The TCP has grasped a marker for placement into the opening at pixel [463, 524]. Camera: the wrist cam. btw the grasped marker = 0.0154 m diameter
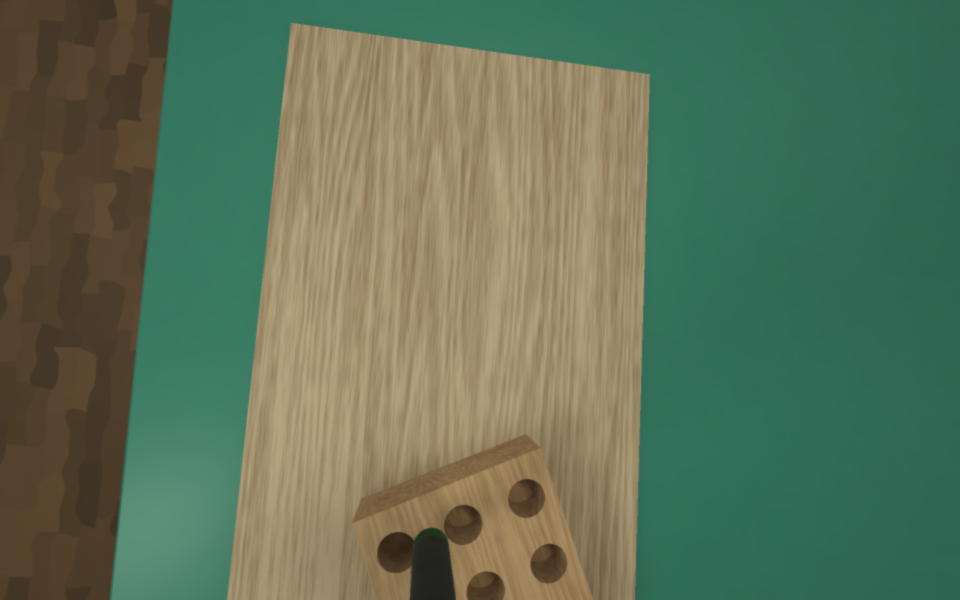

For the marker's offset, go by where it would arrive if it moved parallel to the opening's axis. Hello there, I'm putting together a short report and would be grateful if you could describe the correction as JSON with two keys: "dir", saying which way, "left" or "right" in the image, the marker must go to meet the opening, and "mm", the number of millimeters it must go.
{"dir": "right", "mm": 15.4}

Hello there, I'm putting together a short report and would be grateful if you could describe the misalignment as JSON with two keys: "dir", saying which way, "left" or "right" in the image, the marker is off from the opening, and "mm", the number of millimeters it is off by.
{"dir": "left", "mm": 15.4}

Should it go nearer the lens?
Yes

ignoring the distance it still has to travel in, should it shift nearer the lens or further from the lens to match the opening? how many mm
nearer the lens, 1.3 mm

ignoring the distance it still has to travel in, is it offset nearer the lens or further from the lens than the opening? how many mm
further from the lens, 1.3 mm

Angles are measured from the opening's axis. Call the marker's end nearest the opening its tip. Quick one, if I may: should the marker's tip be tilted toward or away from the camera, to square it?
Toward

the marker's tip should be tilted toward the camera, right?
yes

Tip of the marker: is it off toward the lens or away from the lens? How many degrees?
Away from the lens, 2°
